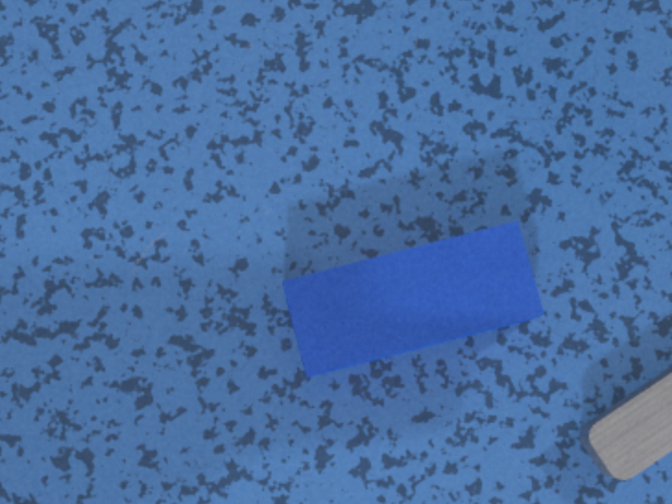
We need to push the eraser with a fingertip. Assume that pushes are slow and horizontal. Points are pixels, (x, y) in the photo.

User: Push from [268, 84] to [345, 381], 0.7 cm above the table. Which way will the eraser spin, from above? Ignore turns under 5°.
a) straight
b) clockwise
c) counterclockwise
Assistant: c
